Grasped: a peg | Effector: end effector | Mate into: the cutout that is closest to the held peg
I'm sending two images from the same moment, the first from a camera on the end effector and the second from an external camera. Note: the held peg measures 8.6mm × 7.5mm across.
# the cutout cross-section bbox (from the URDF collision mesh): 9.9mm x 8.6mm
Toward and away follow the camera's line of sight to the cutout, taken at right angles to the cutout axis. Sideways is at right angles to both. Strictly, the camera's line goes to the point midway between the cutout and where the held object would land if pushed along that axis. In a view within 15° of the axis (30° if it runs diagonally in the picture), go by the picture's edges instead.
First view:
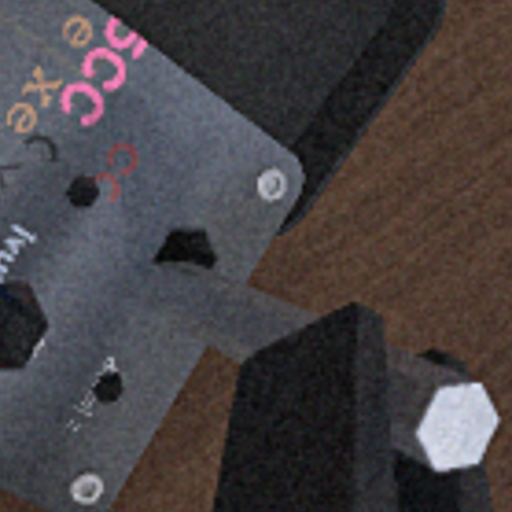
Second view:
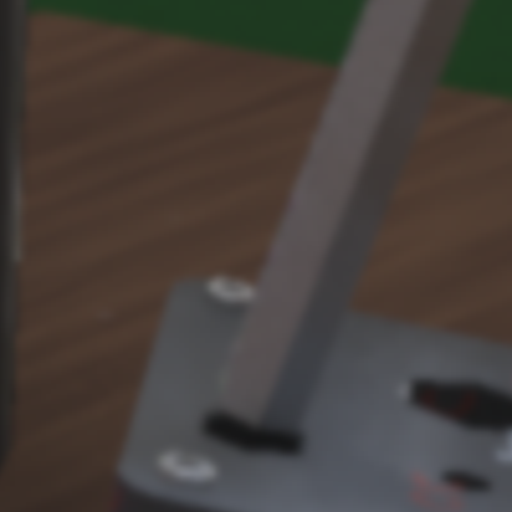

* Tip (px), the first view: (172, 288)
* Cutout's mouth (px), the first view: (186, 260)
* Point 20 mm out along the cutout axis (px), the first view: (258, 296)
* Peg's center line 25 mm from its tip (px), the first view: (244, 323)
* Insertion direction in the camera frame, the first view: [-0.56, -0.25, 0.79]
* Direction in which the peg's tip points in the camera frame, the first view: [-0.48, -0.18, 0.86]
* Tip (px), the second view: (257, 410)
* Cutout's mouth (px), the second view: (251, 433)
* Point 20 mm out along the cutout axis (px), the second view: (303, 217)
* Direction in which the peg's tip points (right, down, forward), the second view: [-0.27, 0.86, 0.43]
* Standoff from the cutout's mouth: 0.7 mm
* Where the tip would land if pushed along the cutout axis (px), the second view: (255, 417)
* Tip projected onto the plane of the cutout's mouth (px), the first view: (170, 287)
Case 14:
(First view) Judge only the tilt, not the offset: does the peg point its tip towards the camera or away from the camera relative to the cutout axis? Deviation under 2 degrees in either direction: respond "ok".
Away
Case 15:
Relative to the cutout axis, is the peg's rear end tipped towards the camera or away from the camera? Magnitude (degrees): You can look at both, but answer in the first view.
7.5 degrees towards
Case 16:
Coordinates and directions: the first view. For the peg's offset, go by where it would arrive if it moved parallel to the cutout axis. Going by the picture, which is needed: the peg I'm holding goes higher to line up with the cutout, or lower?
higher
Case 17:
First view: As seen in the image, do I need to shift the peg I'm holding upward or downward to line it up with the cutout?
upward
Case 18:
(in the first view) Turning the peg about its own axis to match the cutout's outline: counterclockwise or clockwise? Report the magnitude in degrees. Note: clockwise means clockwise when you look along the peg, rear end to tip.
4.6 degrees clockwise
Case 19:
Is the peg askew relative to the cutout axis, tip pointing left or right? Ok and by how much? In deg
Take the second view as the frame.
7.5 degrees left
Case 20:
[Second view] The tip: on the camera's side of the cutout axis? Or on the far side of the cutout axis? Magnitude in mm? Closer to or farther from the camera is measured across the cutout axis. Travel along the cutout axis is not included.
4.4 mm to the far side
